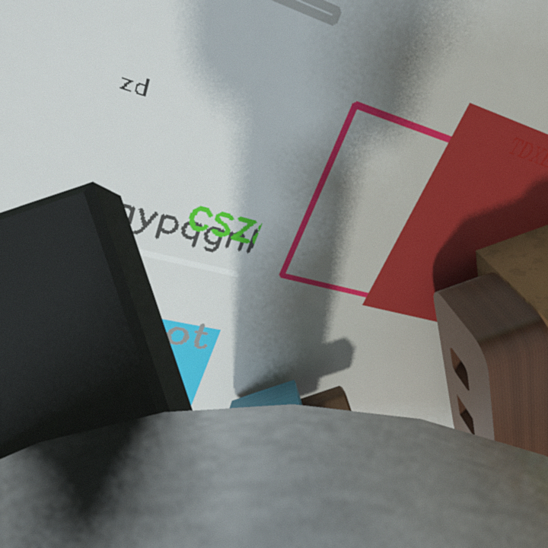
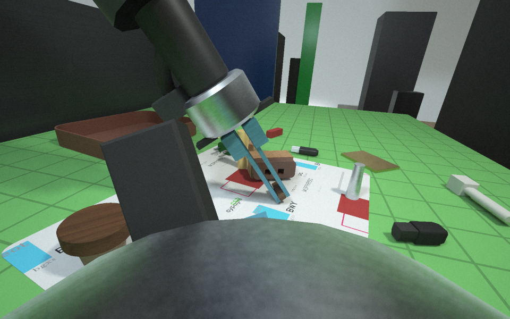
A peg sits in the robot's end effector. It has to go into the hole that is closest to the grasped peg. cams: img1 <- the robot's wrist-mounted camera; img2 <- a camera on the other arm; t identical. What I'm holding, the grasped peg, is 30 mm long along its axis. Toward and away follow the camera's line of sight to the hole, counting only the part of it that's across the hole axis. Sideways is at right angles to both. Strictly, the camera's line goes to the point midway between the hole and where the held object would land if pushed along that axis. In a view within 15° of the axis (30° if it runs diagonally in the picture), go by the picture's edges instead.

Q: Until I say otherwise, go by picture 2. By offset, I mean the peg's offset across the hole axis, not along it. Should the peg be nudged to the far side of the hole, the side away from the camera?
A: No
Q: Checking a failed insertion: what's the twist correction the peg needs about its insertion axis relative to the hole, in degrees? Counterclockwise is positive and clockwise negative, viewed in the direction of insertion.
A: -33°
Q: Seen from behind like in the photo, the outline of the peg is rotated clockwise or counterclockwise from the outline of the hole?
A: counterclockwise
